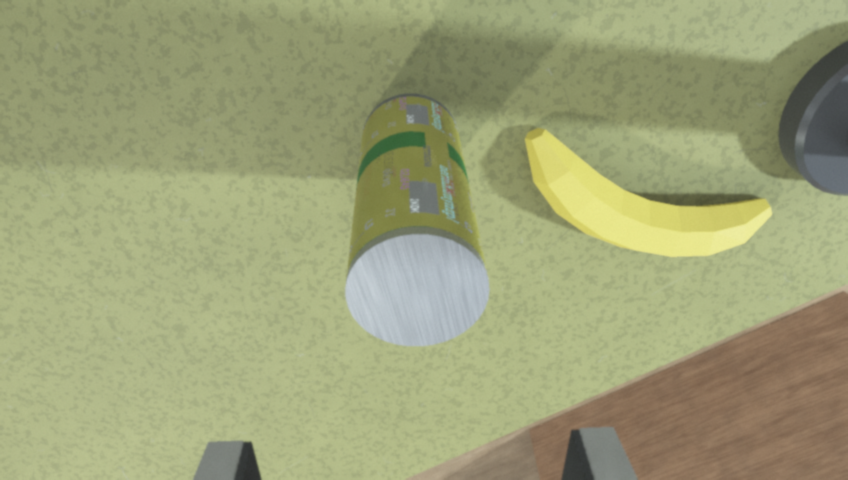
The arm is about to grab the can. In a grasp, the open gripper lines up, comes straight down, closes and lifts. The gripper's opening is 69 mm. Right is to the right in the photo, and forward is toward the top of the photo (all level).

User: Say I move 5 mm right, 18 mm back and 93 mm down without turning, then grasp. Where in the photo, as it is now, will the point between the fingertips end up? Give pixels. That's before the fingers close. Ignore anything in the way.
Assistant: (421, 279)

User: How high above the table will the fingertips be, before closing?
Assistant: 130 mm

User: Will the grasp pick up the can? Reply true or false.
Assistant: true
